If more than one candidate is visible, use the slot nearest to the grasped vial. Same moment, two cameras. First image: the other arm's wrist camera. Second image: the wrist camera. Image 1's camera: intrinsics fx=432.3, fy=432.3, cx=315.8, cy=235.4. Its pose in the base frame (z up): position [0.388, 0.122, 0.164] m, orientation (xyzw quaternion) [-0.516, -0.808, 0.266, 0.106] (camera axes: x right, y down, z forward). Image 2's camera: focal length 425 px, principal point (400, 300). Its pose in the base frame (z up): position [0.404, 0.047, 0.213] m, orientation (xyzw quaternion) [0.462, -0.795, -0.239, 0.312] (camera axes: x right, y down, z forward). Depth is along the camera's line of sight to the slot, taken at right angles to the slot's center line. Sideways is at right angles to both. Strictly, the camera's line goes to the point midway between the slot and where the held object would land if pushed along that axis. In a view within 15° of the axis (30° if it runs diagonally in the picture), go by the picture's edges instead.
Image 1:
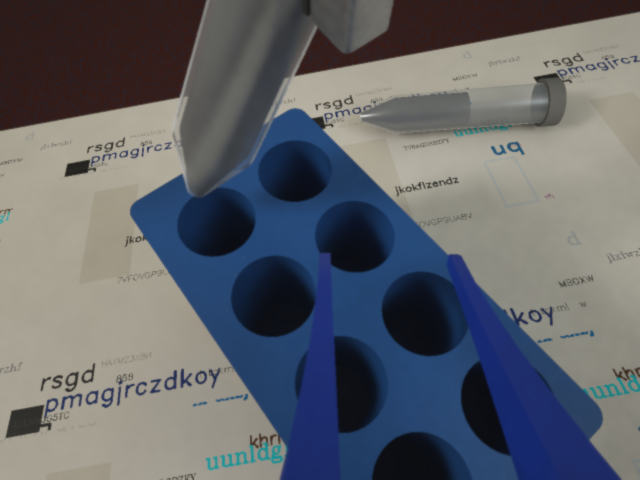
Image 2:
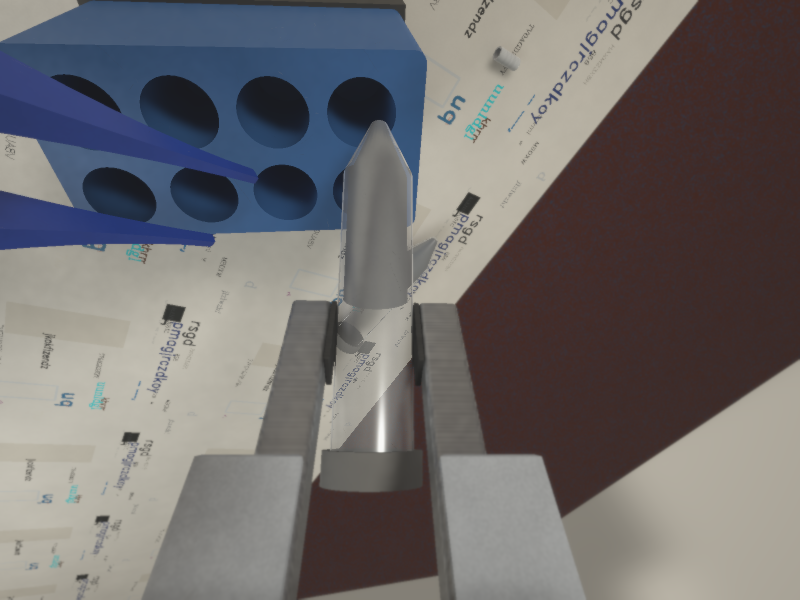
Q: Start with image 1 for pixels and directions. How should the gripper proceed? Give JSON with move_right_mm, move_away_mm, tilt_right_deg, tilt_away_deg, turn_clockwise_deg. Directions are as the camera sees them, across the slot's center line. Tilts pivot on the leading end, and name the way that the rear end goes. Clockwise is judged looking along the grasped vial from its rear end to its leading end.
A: {"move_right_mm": 1.6, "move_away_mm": -5.3, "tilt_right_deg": -30, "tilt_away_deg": 0, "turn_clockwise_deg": 0}
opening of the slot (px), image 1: (216, 220)
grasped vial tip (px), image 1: (196, 190)
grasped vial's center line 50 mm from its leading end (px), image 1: (248, 53)
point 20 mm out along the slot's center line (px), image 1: (202, 189)
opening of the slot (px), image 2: (362, 114)
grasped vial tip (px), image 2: (379, 125)
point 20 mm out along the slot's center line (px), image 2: (365, 135)
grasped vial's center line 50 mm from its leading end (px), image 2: (376, 251)
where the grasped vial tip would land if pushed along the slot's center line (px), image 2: (376, 112)
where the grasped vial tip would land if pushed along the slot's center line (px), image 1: (206, 210)
